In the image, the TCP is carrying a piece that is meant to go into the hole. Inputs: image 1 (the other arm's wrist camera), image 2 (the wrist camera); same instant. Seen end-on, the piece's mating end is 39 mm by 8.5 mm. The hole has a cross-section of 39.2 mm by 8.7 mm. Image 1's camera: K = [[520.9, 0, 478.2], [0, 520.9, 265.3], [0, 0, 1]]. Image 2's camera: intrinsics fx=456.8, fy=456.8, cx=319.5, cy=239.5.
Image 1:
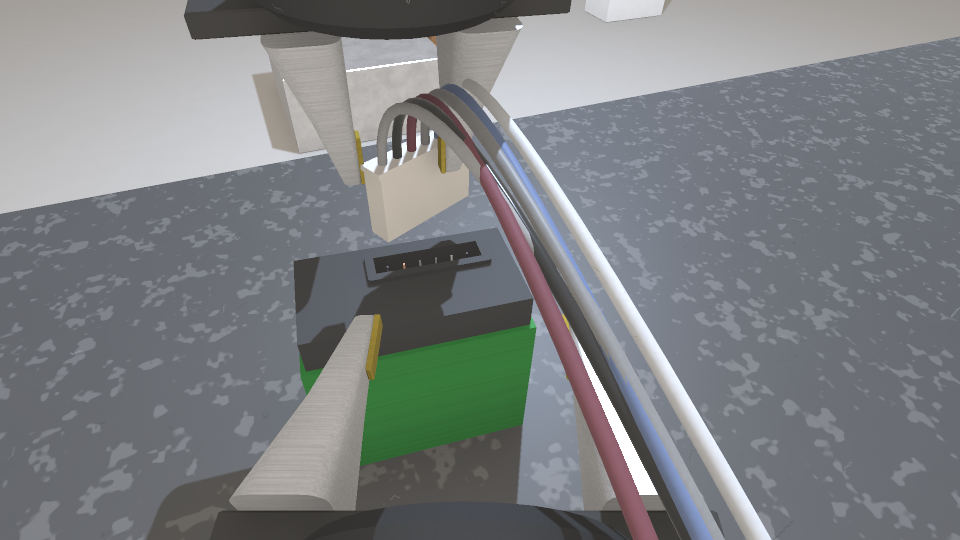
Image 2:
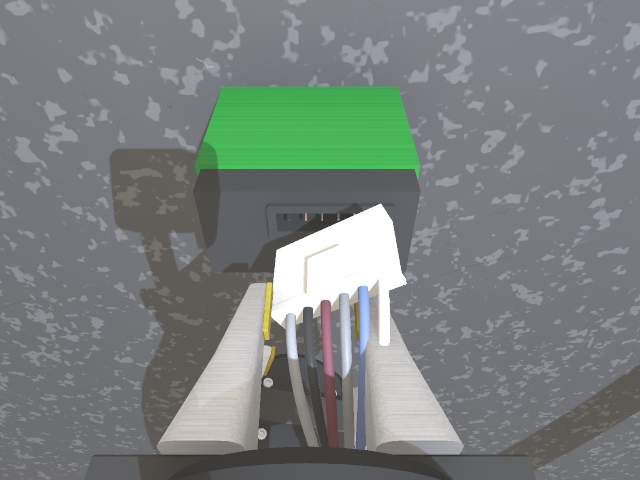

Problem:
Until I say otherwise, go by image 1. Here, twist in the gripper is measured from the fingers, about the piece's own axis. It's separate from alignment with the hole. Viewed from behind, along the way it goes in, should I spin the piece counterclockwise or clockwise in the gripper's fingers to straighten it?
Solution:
clockwise

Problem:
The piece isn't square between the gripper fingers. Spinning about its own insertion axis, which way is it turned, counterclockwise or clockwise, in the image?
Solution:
counterclockwise

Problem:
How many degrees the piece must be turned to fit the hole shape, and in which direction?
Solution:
31° clockwise

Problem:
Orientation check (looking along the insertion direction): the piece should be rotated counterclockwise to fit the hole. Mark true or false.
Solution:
False

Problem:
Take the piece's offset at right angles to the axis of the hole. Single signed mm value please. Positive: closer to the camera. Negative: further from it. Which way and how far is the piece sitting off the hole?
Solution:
-7

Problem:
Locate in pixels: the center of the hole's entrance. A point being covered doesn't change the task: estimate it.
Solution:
(427, 256)

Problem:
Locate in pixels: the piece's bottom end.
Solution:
(422, 213)

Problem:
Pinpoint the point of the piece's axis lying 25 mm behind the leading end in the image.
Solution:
(418, 151)

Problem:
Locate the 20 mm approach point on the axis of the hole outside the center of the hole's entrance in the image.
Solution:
(425, 212)

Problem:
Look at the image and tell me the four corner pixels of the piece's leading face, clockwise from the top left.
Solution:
(372, 232), (452, 187), (468, 196), (388, 243)

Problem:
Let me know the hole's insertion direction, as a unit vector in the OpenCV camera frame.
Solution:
[-0.02, 0.74, 0.67]

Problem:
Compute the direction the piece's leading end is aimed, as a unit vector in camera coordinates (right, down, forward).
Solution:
[-0.02, 0.74, 0.67]

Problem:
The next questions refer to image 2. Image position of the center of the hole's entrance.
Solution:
(330, 222)

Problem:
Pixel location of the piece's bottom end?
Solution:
(332, 235)

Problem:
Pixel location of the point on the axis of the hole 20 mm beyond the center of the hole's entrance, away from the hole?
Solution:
(331, 262)

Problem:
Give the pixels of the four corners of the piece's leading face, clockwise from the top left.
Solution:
(276, 249), (380, 202), (392, 220), (290, 264)

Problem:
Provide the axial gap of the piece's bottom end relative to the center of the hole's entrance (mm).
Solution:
15 mm

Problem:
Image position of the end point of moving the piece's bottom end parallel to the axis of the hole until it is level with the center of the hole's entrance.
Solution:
(331, 207)

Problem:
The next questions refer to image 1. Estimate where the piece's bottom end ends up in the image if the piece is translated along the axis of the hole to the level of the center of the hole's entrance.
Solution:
(424, 244)

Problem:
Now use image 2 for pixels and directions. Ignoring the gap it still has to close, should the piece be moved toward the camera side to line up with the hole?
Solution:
No

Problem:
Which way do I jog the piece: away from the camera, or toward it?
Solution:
away
